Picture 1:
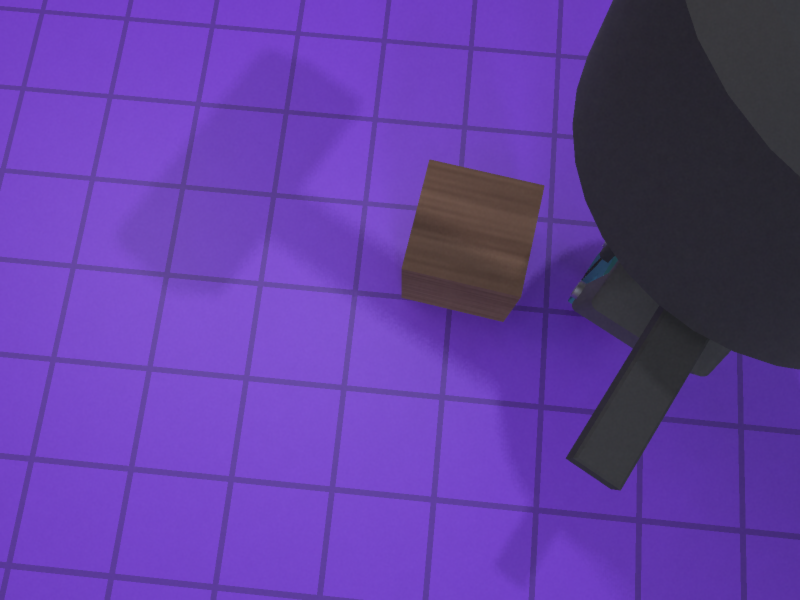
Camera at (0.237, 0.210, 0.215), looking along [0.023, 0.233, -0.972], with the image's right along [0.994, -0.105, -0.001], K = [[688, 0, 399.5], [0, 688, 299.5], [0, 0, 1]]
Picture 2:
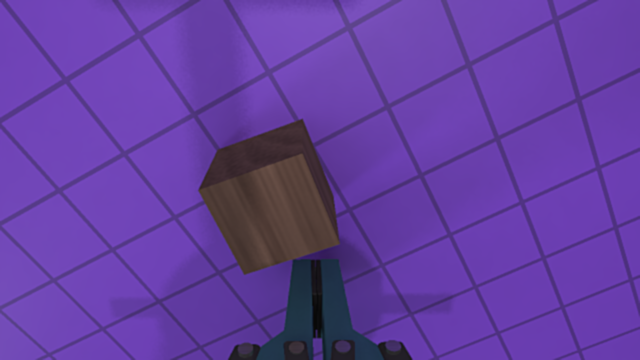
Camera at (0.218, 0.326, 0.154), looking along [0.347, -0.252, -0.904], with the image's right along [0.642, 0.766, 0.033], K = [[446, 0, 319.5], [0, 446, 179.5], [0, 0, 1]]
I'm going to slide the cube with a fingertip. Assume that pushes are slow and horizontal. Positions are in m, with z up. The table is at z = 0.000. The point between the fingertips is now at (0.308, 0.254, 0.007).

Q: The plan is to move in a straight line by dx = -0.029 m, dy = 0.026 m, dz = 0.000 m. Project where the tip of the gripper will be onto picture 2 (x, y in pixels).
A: (318, 196)

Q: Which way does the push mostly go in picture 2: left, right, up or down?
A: up

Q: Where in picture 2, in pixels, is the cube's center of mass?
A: (274, 193)

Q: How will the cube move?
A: It slides, and turns counterclockwise by about 15° (seen from above).
